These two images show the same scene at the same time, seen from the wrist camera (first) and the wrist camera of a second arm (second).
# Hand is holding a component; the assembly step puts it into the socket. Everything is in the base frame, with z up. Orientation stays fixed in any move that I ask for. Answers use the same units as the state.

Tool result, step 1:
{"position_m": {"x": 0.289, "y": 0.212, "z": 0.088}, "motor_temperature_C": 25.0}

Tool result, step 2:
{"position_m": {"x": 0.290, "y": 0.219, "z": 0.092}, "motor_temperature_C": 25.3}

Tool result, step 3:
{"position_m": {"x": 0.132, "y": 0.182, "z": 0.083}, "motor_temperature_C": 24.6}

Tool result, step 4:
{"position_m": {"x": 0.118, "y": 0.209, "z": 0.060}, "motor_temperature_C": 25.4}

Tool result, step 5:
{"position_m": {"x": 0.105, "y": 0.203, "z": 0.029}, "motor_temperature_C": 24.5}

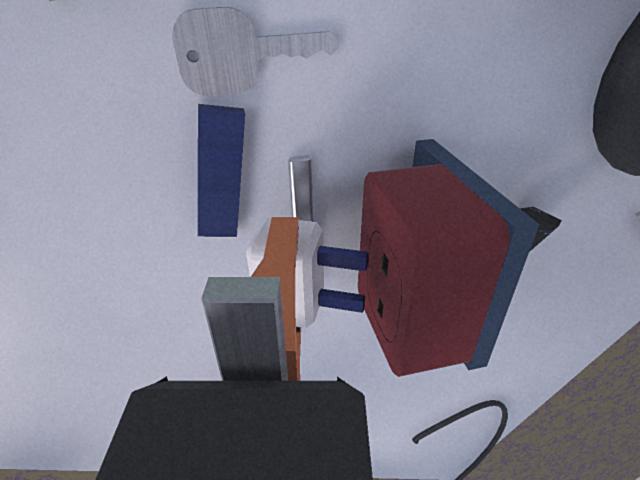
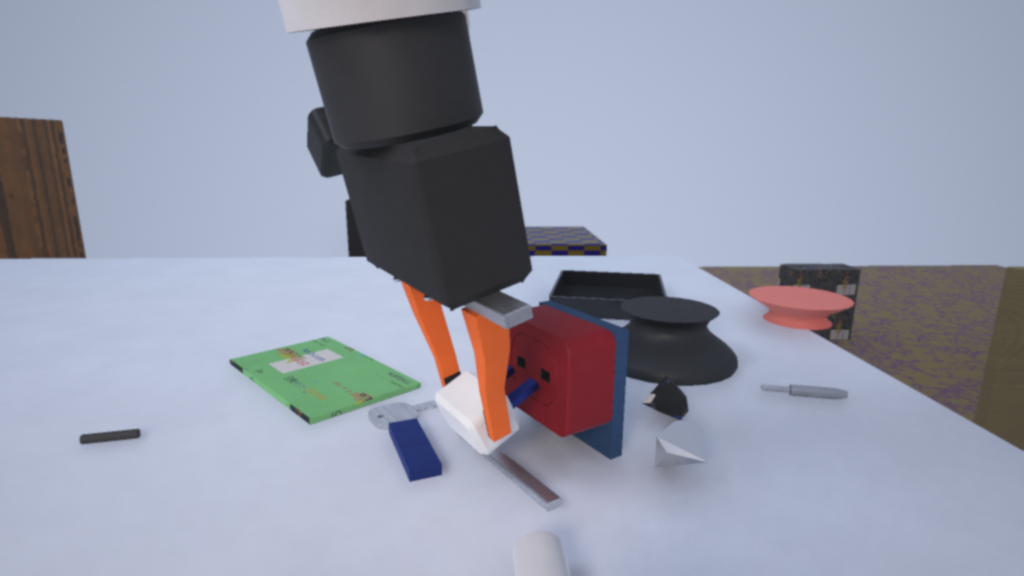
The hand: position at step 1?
{"x": 0.289, "y": 0.212, "z": 0.088}

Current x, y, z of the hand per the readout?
{"x": 0.105, "y": 0.203, "z": 0.029}
